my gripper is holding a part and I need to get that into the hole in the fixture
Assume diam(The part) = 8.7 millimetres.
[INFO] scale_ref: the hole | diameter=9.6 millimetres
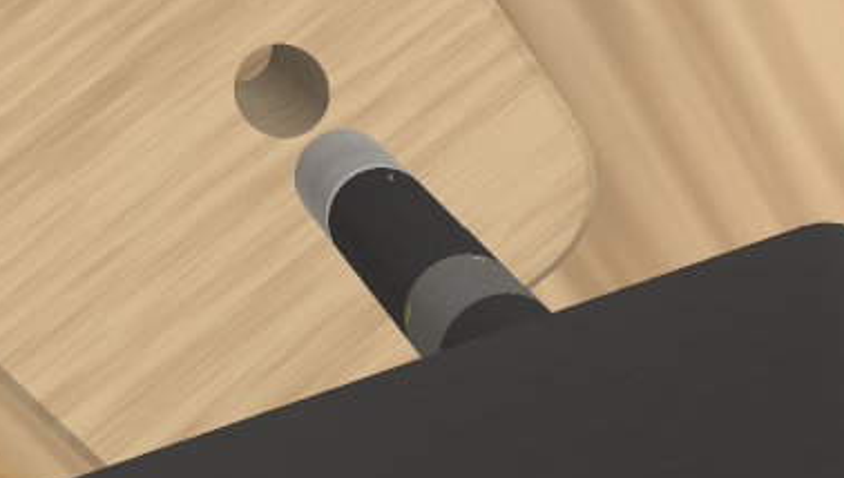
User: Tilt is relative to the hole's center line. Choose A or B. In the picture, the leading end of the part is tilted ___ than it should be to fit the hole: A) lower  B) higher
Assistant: B
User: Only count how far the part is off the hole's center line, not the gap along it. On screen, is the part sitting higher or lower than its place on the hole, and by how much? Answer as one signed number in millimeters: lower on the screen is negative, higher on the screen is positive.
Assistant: -2.2 mm
